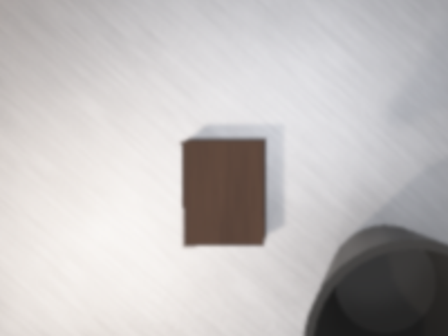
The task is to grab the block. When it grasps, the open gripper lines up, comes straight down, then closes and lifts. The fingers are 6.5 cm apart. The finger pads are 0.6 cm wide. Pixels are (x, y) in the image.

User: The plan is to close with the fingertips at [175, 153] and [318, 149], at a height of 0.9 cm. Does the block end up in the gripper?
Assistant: Yes.
